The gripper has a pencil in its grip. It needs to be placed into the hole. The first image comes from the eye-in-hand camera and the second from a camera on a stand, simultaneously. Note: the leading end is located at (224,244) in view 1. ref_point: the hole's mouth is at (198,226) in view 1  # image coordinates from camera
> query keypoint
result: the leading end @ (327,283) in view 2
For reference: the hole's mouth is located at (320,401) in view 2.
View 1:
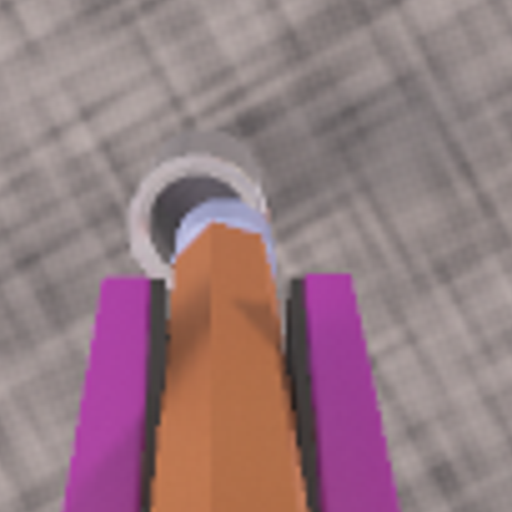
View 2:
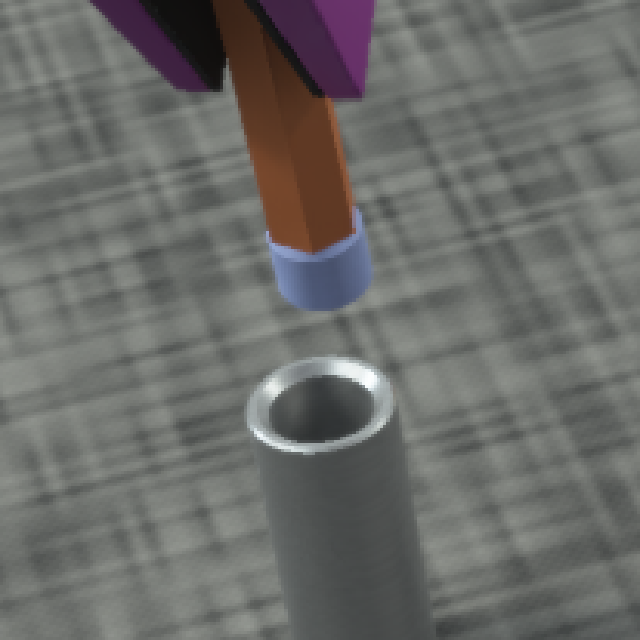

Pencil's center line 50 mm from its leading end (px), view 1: (229,429)
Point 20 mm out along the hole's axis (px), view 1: (194,253)
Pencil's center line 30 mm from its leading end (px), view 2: (280,78)
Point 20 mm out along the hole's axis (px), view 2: (294,261)
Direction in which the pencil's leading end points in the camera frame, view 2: [0.07, 0.60, 0.79]
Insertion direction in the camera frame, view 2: [0.05, 0.69, 0.72]
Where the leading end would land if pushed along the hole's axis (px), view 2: (348,400)
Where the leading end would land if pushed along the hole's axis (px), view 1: (224,222)
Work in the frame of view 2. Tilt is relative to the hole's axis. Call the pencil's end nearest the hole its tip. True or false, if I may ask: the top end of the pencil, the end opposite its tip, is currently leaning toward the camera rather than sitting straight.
True
